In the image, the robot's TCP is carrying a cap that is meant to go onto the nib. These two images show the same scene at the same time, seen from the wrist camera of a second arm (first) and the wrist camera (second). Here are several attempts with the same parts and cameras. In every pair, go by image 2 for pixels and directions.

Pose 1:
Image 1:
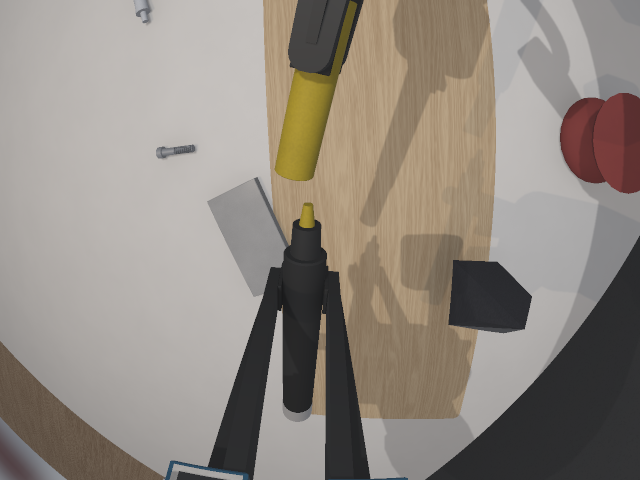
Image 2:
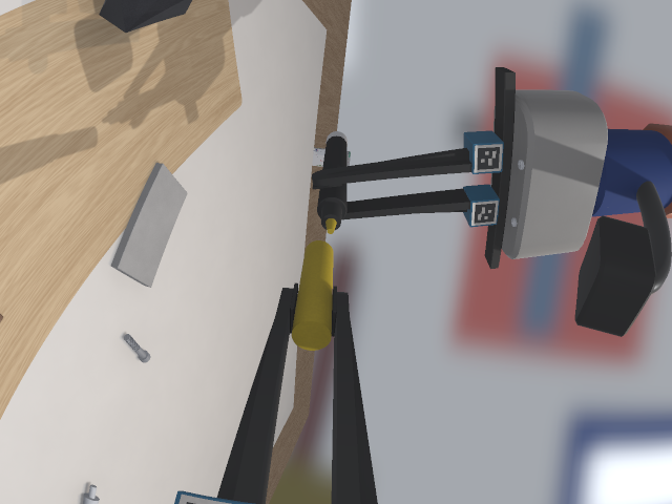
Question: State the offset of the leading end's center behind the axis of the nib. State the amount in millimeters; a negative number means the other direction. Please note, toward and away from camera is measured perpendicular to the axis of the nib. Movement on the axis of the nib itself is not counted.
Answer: 6.6
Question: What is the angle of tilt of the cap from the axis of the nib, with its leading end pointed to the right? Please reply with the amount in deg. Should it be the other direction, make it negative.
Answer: 0
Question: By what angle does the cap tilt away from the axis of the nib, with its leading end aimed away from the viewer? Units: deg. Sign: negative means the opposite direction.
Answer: 9
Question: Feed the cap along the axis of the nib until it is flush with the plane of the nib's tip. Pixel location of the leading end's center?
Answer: (320, 242)
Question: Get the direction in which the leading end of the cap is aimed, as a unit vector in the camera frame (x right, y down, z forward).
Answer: [0.01, -0.47, 0.88]

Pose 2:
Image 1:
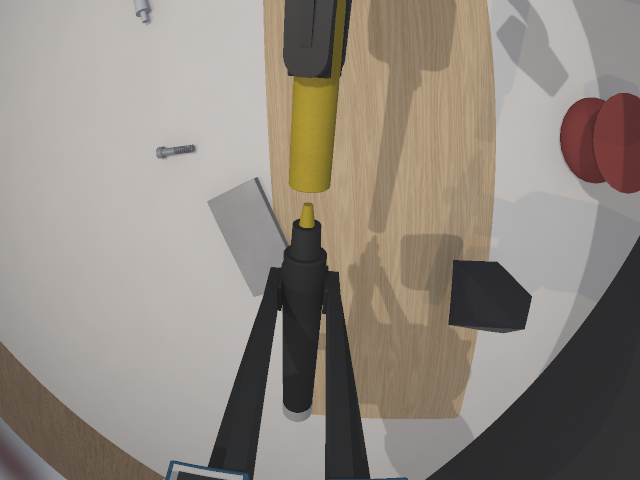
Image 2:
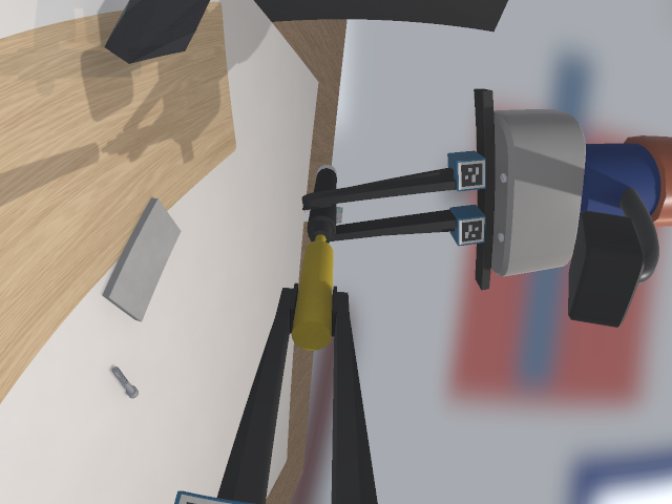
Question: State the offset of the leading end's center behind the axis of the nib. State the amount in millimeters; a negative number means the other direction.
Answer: 0.0
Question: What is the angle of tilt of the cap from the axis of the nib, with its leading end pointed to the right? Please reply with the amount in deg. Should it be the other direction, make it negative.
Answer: 0
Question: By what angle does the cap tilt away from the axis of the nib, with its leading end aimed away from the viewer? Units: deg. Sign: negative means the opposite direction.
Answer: 0
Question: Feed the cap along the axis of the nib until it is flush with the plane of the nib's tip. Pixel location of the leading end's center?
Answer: (319, 246)
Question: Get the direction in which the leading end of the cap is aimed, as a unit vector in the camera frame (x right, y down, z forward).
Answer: [0.01, -0.47, 0.88]

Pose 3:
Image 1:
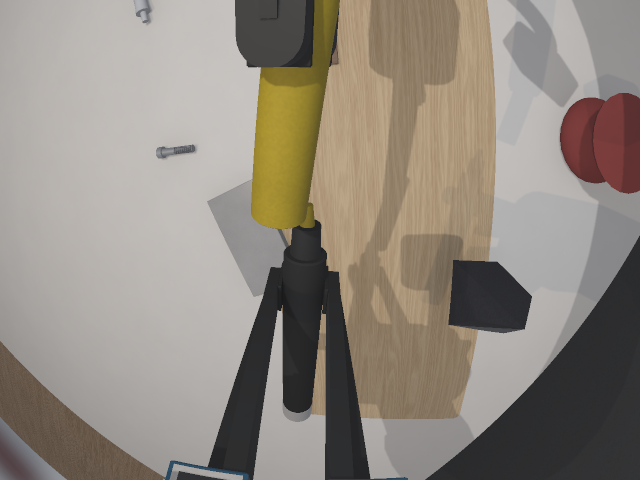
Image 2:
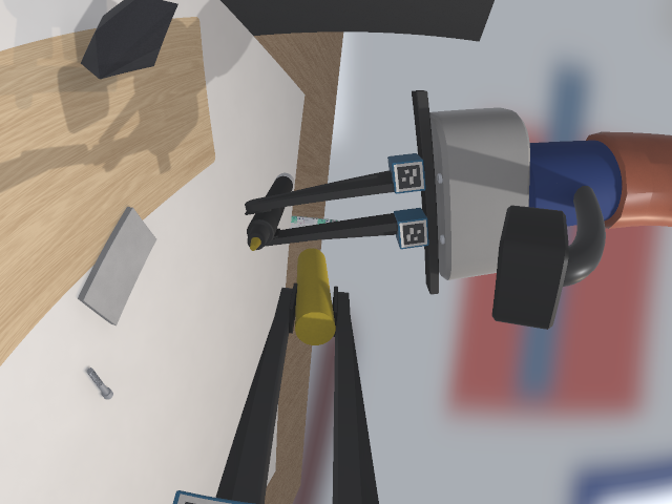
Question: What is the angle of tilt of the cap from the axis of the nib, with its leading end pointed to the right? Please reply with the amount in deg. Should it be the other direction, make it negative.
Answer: -3
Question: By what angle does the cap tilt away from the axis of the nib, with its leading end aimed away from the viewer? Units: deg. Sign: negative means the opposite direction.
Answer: 6
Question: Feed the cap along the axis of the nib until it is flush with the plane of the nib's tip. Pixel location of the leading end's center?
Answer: (312, 251)
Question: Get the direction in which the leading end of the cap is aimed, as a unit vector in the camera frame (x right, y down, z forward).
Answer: [-0.08, -0.36, 0.93]

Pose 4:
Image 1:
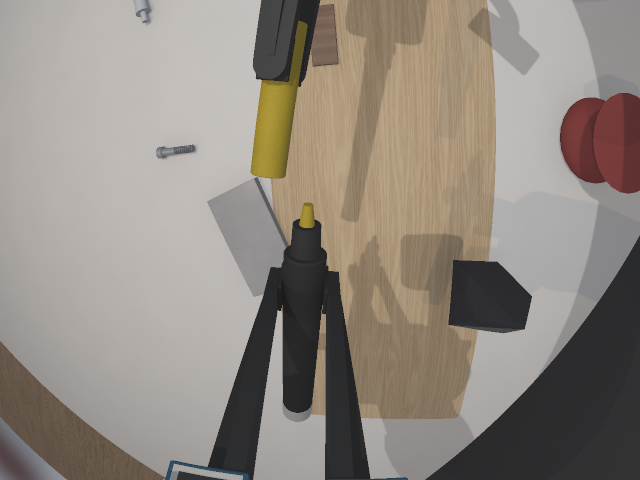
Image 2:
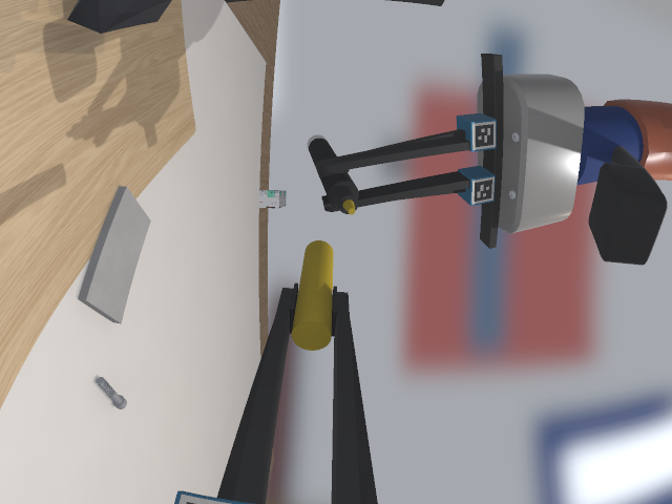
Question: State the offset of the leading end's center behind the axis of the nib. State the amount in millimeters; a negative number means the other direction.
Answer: 12.7
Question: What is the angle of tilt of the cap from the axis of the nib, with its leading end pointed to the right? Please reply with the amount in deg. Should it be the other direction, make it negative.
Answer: 9
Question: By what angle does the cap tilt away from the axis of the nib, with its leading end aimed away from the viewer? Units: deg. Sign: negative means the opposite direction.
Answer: 6
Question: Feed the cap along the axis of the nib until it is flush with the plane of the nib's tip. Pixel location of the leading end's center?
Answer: (318, 249)
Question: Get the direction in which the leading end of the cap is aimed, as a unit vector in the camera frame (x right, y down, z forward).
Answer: [0.01, -0.47, 0.88]

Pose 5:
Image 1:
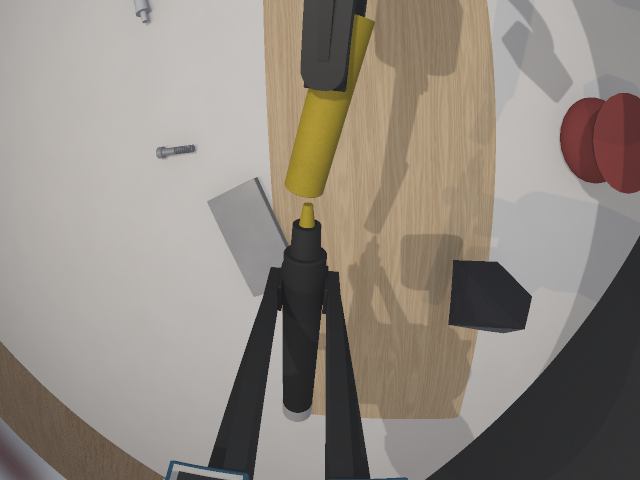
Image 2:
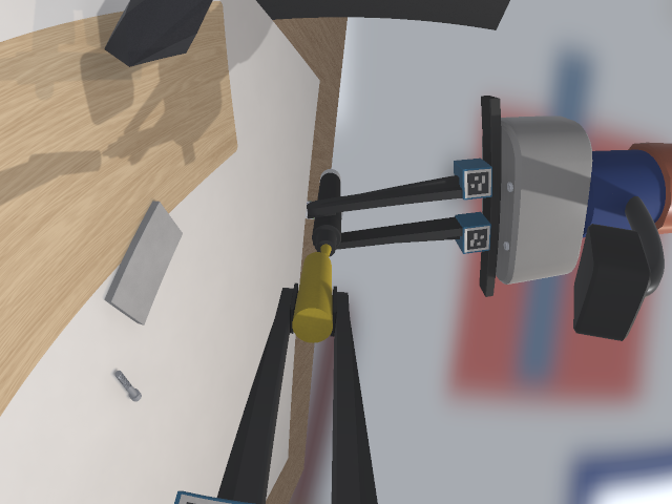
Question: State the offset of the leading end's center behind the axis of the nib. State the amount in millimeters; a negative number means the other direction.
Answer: 2.8
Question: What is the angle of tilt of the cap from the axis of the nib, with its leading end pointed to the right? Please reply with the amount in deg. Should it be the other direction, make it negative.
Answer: 0
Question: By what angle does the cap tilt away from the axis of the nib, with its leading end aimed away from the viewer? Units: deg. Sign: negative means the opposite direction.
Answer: 11
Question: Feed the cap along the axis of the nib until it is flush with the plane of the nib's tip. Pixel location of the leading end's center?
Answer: (317, 260)
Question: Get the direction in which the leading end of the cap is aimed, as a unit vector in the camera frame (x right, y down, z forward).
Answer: [-0.02, -0.31, 0.95]

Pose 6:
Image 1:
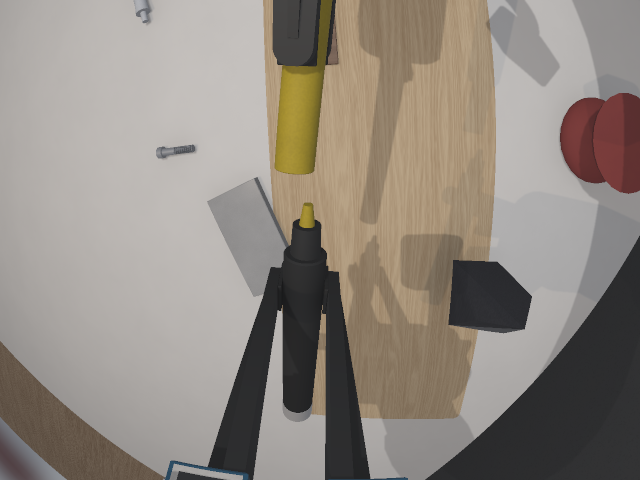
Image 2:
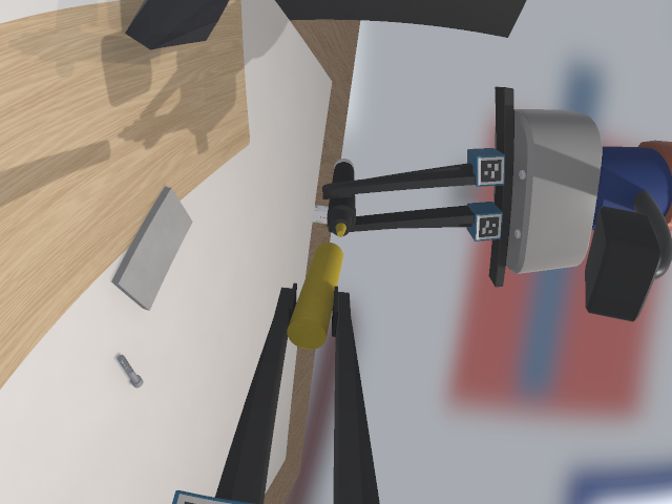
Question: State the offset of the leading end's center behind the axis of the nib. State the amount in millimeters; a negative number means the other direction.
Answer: 6.3
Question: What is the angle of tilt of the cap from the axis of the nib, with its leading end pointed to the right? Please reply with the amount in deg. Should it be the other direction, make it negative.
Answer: 5
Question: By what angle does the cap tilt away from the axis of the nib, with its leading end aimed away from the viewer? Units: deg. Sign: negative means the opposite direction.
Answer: 1
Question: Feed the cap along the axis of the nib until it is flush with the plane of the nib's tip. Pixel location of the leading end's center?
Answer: (330, 245)
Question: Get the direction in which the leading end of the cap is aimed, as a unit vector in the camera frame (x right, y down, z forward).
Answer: [0.11, -0.45, 0.89]
